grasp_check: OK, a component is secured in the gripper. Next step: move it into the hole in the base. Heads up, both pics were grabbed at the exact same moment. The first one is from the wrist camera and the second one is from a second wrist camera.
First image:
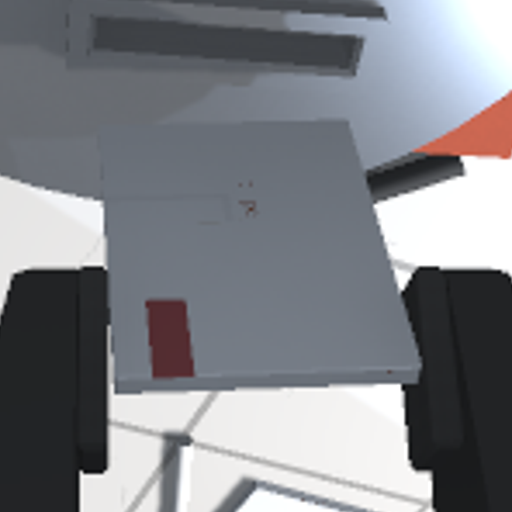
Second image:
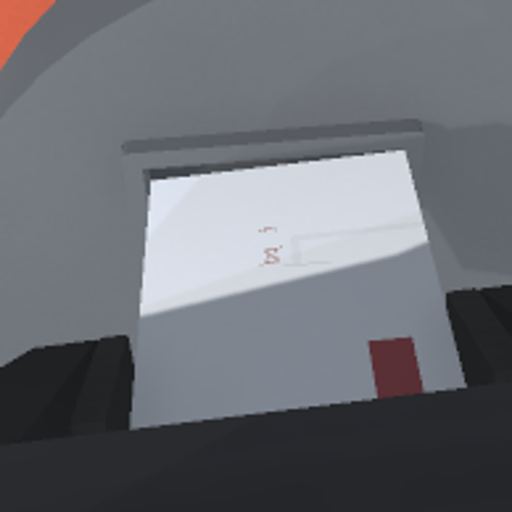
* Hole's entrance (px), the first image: (225,47)
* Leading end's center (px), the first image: (223,129)
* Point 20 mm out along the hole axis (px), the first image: (242,176)
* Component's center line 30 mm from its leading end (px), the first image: (265,362)
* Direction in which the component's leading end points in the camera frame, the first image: [-0.07, -0.70, 0.72]
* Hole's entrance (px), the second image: (273,177)
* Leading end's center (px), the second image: (276,173)
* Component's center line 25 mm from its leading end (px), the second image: (293,370)
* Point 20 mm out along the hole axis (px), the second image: (293,313)
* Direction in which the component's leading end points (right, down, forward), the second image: [0.01, -0.68, 0.73]
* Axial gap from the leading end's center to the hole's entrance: 6 mm
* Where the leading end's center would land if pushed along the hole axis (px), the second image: (271,135)
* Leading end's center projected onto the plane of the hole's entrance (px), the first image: (218,91)
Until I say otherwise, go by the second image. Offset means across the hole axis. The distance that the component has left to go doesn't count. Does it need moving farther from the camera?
Yes.
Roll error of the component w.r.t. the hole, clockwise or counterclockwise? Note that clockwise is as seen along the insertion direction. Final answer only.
Counterclockwise
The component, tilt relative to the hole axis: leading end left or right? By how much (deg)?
Right, 2 deg
